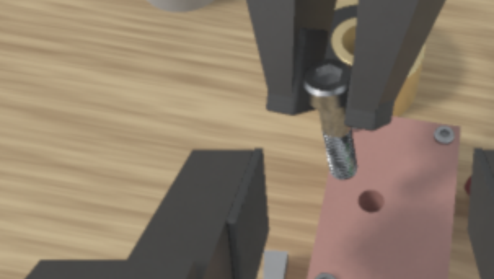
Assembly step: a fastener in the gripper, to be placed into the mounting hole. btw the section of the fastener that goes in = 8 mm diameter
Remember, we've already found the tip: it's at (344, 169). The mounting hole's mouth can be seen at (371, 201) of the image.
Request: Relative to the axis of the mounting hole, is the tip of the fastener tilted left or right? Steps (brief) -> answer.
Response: Tip at (344, 169)
30 mm back along its center line: (331, 95)
If it were straight, that would be at (347, 102)
The difference has a component of 17.3 px left
At about 4.11 px/mm, that's 17.3 / 4.11 = 4.2 mm
Its rear end leans asin(4.2 / 30) = 8° that way, so its tip points right
Answer: right
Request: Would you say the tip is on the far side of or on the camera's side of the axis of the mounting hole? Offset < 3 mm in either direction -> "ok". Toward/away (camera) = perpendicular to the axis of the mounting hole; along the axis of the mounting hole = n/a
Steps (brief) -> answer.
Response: Tip at (344, 169), mounting hole at (371, 201)
Gap along the axis ≈ 23.1 mm
Pushed straight in, it lands at (341, 209)
Its miss has a component of 11.5 px towards the camera
Scale that way ≈ 2.78 px/mm
Offset = 11.5 / 2.78 = 4.1 mm
Answer: camera's side
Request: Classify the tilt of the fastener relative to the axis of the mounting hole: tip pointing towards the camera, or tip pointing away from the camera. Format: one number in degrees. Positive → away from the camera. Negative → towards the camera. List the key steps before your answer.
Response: If it were straight, the fastener would be seen about 33° from end-on
It's seen about 38° from end-on
Its rear end leans 38 - 33 = 5° away from the camera, so its tip points towards the camera
Answer: -5
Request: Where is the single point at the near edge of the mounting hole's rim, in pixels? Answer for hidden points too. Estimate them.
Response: (370, 212)
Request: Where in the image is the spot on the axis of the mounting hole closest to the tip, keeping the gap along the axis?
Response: (376, 160)
